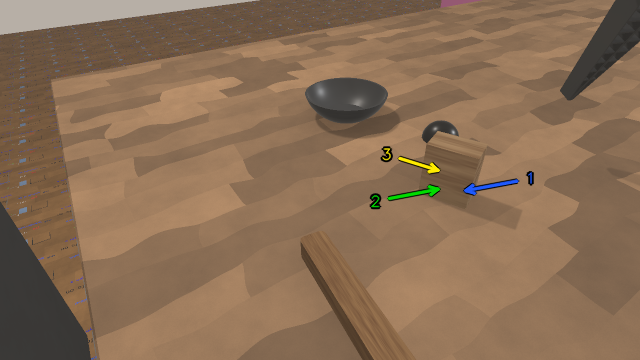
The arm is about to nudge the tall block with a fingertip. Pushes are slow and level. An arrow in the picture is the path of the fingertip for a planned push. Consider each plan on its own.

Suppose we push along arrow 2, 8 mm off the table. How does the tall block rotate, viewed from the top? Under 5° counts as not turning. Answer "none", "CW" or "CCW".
CW

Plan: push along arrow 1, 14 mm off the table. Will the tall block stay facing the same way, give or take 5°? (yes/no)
no
